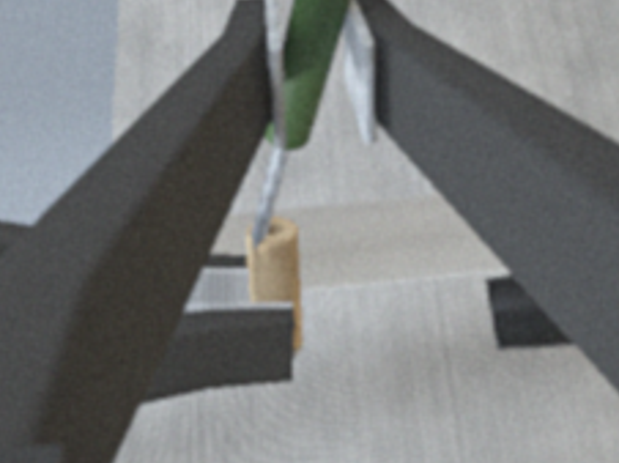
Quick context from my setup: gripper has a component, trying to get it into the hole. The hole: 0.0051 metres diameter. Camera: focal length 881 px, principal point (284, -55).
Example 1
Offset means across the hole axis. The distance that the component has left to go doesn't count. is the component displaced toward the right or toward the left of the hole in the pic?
toward the left
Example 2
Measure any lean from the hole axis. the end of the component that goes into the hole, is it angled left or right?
left
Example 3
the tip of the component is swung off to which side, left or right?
left
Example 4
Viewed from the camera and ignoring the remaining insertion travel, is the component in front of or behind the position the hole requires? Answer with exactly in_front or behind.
in_front
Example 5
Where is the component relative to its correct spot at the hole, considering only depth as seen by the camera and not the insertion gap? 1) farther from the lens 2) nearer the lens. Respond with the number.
2
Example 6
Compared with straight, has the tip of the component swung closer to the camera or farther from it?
farther
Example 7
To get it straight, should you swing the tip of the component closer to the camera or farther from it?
closer
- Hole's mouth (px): (272, 229)
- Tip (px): (255, 248)
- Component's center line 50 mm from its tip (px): (295, 97)
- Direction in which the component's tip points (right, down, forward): [-0.17, 0.76, 0.63]
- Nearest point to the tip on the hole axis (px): (271, 223)
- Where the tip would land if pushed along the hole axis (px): (255, 253)
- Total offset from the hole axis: 10.3 mm
